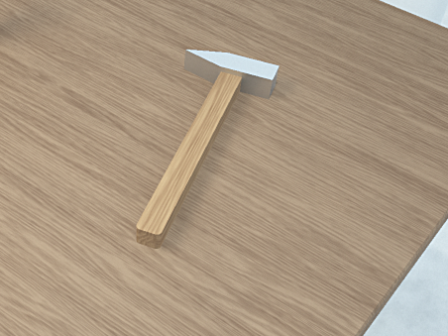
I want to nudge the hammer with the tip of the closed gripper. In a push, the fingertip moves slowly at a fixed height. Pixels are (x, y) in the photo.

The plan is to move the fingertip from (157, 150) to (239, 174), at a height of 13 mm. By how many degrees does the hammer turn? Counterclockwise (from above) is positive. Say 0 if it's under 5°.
27
